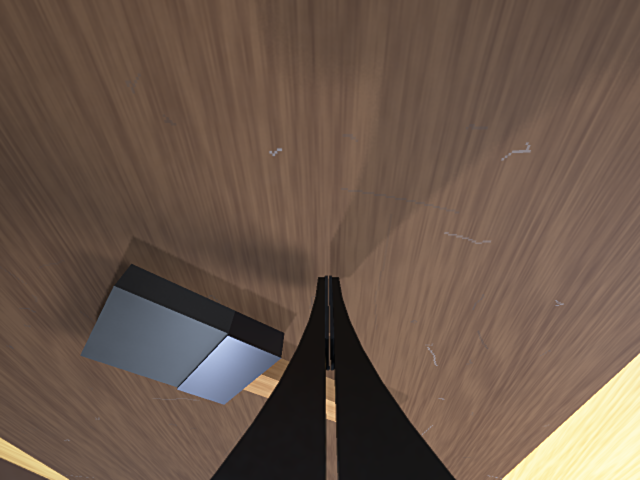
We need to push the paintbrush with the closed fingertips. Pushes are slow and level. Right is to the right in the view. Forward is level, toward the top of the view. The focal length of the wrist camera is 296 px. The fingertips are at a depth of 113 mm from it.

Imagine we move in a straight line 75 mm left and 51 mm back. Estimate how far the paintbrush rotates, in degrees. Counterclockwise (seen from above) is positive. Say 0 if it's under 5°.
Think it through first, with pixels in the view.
The push goes from (328, 291) to (173, 363).
In the view, it goes mostly left.
The center of mass is at (242, 366).
The push's line passes above the center of mass.
Pushing left, above the center of mass, turns it counterclockwise.
Answer: 31

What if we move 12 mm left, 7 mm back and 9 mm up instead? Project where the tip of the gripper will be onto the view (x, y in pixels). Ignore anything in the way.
(296, 323)

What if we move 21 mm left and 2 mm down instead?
(273, 288)
